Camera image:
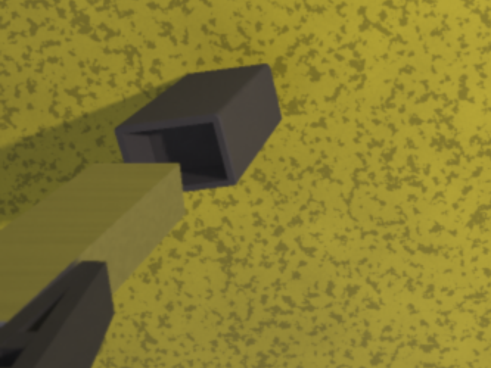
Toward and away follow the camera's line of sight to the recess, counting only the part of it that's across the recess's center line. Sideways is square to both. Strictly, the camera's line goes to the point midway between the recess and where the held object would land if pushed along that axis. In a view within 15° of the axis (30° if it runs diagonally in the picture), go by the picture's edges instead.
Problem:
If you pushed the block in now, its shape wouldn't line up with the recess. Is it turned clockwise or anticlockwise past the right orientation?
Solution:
It's turned clockwise past it.
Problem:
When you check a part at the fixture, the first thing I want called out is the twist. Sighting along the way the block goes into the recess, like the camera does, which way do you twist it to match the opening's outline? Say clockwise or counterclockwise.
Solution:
counterclockwise
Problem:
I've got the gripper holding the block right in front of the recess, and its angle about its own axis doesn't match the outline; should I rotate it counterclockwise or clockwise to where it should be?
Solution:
Rotate it 7° counterclockwise.
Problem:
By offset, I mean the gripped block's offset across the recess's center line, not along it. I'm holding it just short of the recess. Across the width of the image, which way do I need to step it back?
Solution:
To the right.
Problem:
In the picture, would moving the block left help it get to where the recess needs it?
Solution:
No
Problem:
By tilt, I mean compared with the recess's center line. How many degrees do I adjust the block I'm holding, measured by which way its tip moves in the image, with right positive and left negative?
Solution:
-2°
